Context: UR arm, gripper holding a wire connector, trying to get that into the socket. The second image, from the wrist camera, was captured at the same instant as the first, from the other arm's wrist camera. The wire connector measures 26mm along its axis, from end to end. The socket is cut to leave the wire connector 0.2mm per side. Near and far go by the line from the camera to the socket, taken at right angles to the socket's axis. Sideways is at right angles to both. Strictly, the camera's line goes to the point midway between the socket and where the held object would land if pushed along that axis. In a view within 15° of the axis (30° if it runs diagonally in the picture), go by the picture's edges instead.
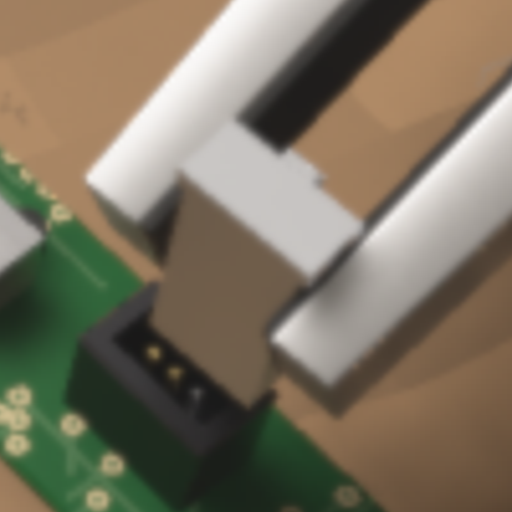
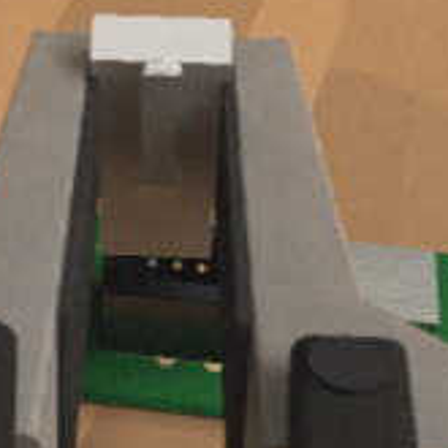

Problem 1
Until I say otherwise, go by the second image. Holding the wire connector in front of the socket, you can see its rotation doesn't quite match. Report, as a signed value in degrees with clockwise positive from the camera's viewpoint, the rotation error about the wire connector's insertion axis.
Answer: -4 degrees
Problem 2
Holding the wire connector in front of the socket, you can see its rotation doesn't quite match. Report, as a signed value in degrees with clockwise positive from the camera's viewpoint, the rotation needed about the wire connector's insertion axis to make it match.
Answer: +4 degrees
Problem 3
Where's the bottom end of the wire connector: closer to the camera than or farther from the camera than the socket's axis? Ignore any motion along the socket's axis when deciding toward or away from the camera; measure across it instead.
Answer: Closer
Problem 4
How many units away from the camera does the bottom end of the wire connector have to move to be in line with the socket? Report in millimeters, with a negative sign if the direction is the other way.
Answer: 1.1
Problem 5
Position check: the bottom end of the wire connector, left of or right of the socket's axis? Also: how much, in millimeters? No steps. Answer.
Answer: Left, 2.3 mm
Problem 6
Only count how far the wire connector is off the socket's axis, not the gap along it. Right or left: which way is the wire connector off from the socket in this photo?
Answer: It's off to the left.
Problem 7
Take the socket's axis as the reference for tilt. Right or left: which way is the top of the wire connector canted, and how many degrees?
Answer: Left, 2 degrees
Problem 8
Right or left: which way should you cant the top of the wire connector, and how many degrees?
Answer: Right, 2 degrees
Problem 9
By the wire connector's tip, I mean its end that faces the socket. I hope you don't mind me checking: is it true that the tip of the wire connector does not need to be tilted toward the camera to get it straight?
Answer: Yes
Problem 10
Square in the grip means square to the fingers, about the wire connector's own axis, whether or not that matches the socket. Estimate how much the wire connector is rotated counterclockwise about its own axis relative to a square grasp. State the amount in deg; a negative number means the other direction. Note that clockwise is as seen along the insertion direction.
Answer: 0
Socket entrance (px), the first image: [178, 364]
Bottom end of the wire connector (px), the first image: [219, 346]
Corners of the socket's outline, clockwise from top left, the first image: [109, 338], [156, 302], [248, 390], [201, 427]
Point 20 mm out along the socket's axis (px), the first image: [223, 237]
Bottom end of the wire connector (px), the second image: [155, 237]
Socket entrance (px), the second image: [177, 257]
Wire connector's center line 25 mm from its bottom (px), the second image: [161, 51]
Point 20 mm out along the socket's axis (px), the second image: [189, 136]
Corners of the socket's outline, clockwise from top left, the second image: [126, 228], [233, 240], [230, 287], [120, 274]
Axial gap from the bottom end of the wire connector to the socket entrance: 4.9 mm
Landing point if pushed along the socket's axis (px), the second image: [153, 264]
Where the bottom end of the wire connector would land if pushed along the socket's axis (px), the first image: [208, 375]
